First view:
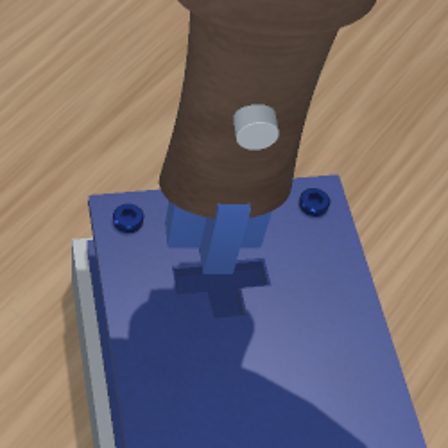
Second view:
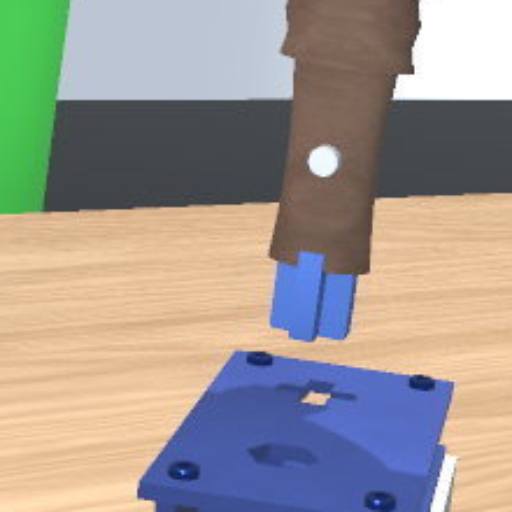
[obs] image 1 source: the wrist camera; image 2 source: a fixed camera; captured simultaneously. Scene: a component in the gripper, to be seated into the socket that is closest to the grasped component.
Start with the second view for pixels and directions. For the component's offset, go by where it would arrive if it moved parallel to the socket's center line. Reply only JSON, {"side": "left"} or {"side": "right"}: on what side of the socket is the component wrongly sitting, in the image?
{"side": "left"}
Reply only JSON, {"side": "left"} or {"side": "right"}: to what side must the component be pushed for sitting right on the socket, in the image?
{"side": "right"}
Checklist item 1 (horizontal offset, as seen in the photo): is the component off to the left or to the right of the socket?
Left
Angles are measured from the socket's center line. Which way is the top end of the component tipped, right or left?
It's tipped right.
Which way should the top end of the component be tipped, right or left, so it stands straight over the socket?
It should be tipped left.
